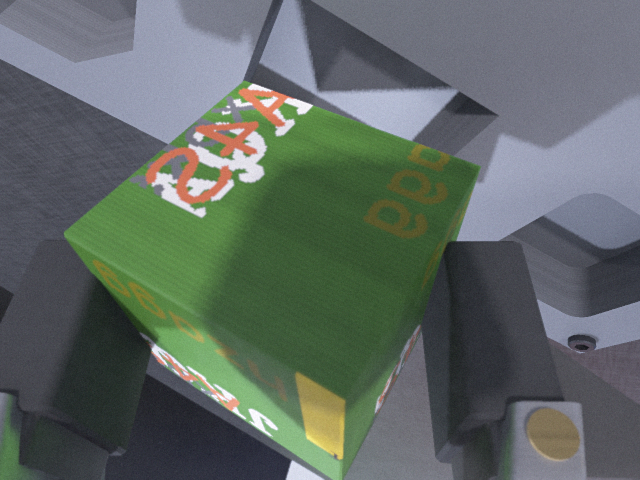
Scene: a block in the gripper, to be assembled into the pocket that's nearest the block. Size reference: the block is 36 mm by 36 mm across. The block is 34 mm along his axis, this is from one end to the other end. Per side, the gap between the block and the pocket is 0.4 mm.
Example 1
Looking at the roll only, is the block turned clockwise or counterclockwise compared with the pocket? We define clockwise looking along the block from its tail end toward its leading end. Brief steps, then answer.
Across its leading end, its midline runs from [260, 168] to [452, 252]
Matched to the pocket, that would run from [264, 136] to [431, 276]
So it's rolled about 27° counterclockwise
=> Counterclockwise
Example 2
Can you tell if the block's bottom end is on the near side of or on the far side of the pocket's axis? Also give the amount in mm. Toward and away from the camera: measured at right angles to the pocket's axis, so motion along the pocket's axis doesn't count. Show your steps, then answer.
Leading end at [349, 207], pocket at [340, 129]
Gap along the axis ≈ 13.4 mm
Pushed straight in, it lands at [367, 150]
Its miss has a component of 10.1 px to the far side
Scale that way ≈ 4.04 px/mm
Offset = 10.1 / 4.04 = 2.5 mm
=> 2.5 mm to the far side
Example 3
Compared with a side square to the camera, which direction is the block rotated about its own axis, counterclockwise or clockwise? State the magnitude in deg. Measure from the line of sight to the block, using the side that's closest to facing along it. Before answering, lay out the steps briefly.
Across its leading end, its midline runs from [260, 168] to [452, 252]
Square to the camera, that would run from [262, 141] to [436, 273]
So it's rolled about 23° counterclockwise
=> 23° counterclockwise
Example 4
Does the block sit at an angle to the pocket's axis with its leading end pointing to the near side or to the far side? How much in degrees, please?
0°
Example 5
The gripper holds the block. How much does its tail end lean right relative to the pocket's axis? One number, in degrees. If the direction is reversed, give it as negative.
-16
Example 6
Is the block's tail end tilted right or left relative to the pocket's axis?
Left
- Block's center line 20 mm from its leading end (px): [280, 298]
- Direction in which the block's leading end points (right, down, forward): [0.53, -0.68, 0.51]
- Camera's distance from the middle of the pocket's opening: 8.4 cm
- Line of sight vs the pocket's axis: 45°
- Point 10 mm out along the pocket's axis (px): [324, 171]
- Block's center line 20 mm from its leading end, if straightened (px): [314, 315]
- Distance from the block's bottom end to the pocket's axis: 6.3 mm
